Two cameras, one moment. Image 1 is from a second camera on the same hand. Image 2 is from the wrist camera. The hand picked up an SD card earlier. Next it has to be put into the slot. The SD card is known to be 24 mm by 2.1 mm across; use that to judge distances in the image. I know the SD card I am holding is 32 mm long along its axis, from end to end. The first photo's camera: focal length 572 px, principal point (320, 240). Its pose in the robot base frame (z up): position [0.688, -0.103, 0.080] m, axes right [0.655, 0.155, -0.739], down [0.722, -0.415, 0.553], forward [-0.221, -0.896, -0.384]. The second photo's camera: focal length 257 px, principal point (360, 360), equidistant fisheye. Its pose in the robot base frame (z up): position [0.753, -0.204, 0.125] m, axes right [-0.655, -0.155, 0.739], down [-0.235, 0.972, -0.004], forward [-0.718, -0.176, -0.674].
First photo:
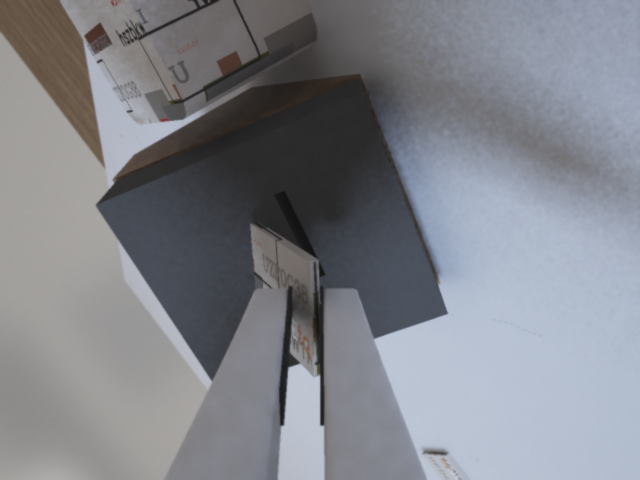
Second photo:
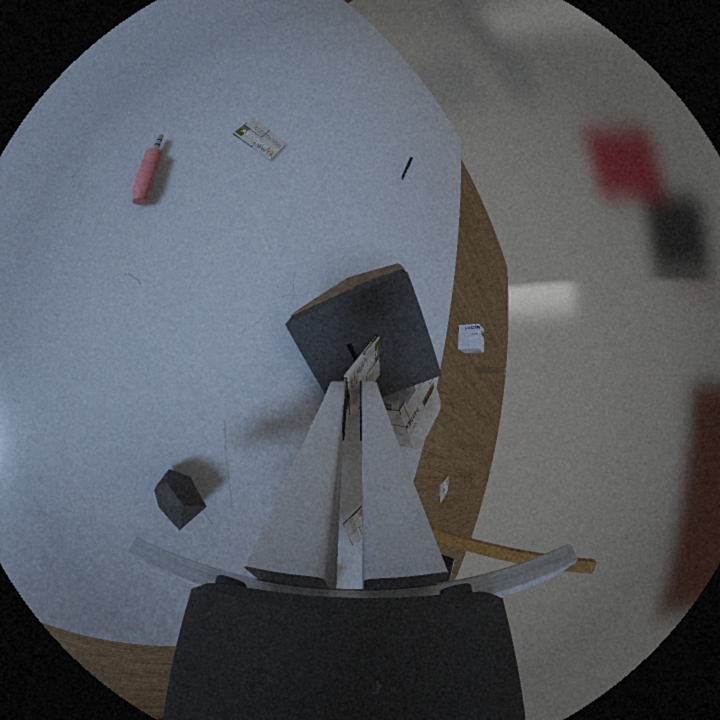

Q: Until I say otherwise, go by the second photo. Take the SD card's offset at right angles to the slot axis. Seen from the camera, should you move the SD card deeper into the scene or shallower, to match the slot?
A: Deeper

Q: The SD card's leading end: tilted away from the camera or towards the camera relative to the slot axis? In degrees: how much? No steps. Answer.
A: 10° towards

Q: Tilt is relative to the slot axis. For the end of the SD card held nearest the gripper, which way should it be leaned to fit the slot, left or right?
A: right

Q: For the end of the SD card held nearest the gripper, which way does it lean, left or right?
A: left

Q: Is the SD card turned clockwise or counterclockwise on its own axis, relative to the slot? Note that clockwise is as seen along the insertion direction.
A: Clockwise
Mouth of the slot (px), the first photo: (300, 236)
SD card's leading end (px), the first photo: (257, 271)
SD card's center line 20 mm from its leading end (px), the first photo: (291, 299)
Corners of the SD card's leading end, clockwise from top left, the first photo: (249, 223), (258, 221), (265, 316), (257, 318)
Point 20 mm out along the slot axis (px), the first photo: (297, 279)
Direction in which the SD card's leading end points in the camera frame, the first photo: [-0.44, -0.25, 0.86]
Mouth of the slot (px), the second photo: (358, 363)
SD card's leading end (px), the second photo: (377, 355)
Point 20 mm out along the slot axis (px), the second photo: (357, 383)
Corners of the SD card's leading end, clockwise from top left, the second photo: (375, 335), (379, 336), (379, 374), (376, 373)
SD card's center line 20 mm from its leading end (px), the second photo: (360, 380)
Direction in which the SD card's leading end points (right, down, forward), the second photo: [0.44, -0.56, 0.70]
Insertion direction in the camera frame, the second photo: [0.00, -0.46, 0.89]
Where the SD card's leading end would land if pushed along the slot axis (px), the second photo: (377, 351)
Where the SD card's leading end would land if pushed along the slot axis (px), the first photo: (259, 260)

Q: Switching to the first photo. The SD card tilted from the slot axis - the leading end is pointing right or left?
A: Left

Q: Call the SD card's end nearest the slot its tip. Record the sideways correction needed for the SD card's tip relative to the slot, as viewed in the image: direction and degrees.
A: Right, 24°
